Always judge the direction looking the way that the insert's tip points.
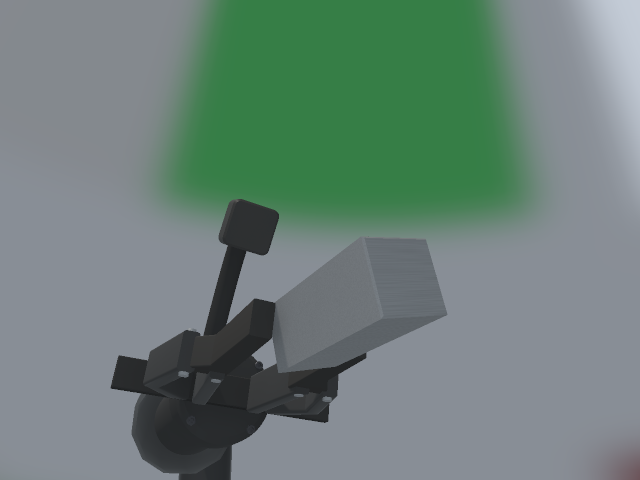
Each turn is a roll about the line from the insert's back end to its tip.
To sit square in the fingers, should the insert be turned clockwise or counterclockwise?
counterclockwise
